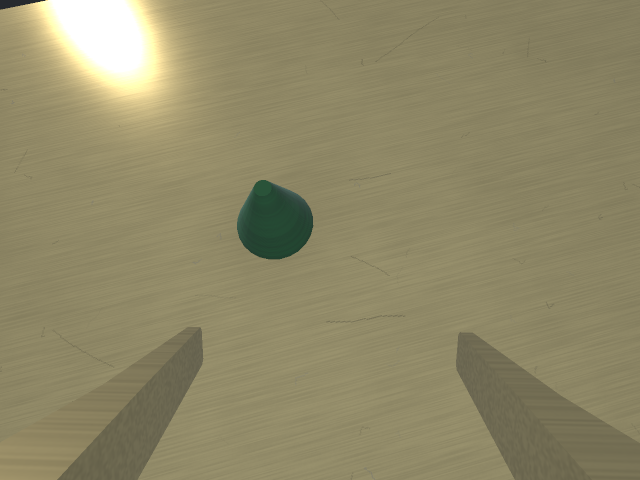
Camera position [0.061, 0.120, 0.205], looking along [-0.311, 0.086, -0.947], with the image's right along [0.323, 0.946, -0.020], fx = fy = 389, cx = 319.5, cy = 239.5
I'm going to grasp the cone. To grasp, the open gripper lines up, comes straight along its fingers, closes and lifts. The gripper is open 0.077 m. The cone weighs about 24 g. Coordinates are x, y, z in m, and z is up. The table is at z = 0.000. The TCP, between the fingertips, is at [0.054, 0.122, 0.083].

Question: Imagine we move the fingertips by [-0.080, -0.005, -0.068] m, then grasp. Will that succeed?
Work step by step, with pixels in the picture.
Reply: Open fingertips: [196, 209] and [341, 211]
Their height above the table: 0.015 m
Way in: clear.
The fingers overlap it by 0.024 m from their tips.
Width at the pads: 0.031 m
Once gripped, the pads press on it about 25° from head-on.
Weight: about 24 g
Center of mass: [271, 213]
The pads can hold that.
Answer: Yes

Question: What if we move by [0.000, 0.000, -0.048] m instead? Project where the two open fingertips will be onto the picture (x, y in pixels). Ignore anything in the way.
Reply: [237, 352] and [420, 355]

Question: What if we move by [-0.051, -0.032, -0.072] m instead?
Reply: [162, 278] and [312, 280]
